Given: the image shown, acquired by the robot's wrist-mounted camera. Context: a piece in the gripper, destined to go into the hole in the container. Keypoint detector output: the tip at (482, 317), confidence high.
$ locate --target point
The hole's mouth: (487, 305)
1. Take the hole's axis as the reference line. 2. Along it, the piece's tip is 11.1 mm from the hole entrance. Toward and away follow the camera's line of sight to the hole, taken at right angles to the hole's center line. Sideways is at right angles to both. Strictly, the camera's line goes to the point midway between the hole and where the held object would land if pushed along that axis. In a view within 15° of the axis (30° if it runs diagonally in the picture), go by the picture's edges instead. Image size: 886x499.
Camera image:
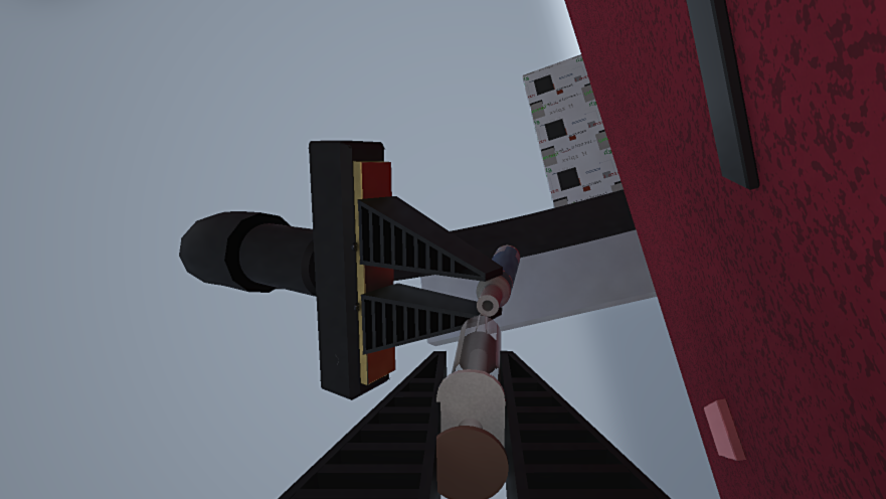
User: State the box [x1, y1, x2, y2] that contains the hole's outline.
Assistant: [481, 300, 493, 311]

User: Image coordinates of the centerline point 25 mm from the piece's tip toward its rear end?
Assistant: (480, 340)

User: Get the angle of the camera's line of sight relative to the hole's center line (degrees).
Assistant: 18.5

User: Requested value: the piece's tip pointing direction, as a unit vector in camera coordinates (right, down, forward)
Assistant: [0.06, -0.21, 0.98]

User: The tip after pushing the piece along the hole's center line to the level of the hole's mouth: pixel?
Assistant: (485, 309)

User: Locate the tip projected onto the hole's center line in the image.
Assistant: (484, 313)

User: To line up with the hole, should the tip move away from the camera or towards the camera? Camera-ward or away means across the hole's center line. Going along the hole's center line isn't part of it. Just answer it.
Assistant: towards

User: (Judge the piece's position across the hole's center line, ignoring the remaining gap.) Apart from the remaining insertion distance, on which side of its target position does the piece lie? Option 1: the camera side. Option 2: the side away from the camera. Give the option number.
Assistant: 2

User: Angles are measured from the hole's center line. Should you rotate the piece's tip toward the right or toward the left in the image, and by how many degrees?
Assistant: Toward the right, 5.6°

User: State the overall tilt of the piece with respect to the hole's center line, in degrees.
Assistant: 5.6
